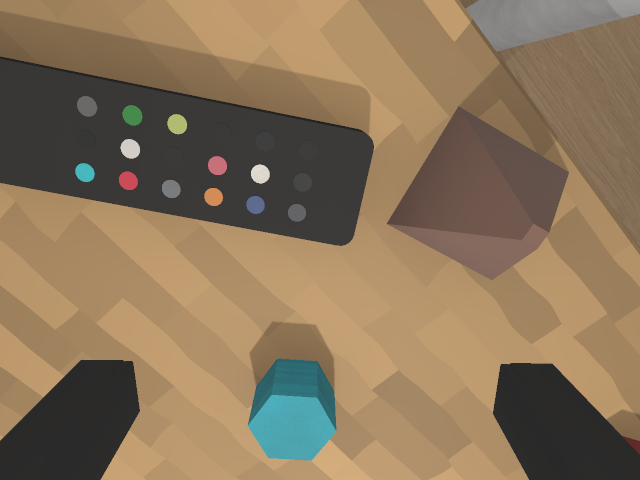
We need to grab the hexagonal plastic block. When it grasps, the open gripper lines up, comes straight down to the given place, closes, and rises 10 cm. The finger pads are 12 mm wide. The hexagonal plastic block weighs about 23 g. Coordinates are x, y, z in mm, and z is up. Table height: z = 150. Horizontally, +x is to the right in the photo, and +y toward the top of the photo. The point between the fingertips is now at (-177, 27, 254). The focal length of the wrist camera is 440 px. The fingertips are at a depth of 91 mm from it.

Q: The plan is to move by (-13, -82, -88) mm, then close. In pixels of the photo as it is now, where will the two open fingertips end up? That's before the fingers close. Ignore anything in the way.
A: (207, 419) and (370, 421)

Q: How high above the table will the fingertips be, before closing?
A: 16 mm

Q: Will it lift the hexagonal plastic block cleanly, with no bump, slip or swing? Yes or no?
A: Yes
